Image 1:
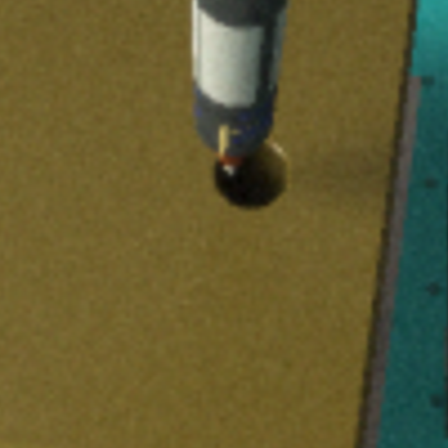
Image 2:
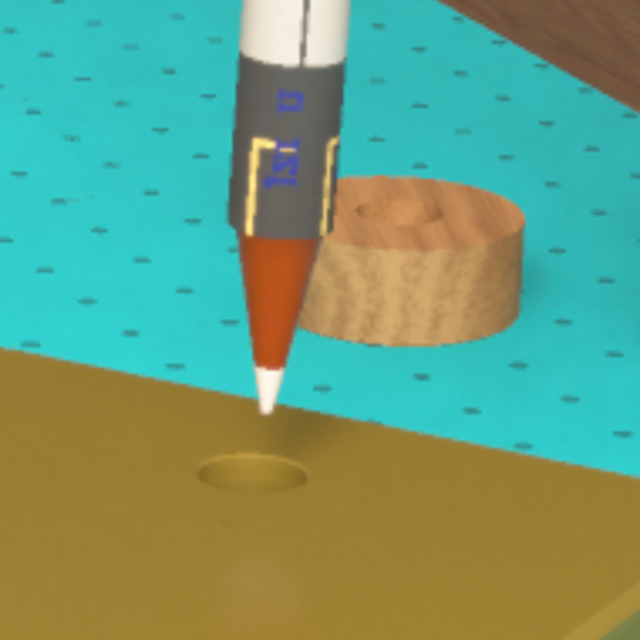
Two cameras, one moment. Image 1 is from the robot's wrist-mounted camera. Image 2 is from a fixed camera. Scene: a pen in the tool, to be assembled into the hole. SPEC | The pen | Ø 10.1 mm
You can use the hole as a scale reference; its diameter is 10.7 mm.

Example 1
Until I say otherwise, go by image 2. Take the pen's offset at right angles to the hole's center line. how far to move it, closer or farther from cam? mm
farther, 3.5 mm
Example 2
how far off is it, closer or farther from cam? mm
closer, 3.5 mm
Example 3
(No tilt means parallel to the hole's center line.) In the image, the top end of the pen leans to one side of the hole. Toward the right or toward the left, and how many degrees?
Toward the right, 2°
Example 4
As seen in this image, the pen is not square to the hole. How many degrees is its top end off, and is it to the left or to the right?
2 degrees, to the right
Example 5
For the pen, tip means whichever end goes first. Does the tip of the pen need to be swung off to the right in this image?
Yes.
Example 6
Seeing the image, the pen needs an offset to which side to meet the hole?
The left
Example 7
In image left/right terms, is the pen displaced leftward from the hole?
No
